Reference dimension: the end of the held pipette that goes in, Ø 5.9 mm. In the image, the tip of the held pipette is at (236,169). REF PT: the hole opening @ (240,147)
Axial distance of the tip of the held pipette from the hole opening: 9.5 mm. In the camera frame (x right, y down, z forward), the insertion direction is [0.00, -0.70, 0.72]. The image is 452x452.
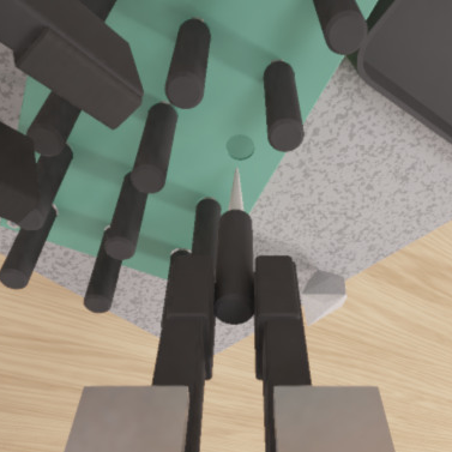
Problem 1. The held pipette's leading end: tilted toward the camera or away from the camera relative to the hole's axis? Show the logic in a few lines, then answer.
If it were straight, the held pipette would be seen about 32° from end-on
It's seen about 26° from end-on
Its rear end leans 32 - 26 = 6° toward the camera, so its leading end points away from the camera
Answer: away
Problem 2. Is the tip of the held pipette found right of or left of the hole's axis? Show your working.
Leading end at (236,169), hole at (240,147)
Gap along the axis ≈ 9.5 mm
Pushed straight in, it lands at (236,155)
Its miss has a component of 3.3 px left
Scale that way ≈ 2.65 px/mm
Offset = 3.3 / 2.65 = 1.2 mm
Answer: left
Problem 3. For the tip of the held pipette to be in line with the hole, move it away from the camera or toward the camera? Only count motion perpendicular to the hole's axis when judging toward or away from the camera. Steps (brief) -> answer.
Leading end at (236,169), hole at (240,147)
Gap along the axis ≈ 9.5 mm
Pushed straight in, it lands at (236,155)
Its miss has a component of 7.7 px away from the camera
Scale that way ≈ 2.35 px/mm
Offset = 7.7 / 2.35 = 3.3 mm
Answer: toward
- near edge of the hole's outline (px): (240,134)
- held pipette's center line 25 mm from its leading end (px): (236,203)
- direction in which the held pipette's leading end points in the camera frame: [0.00, -0.62, 0.78]
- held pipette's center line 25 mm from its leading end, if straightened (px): (236,210)
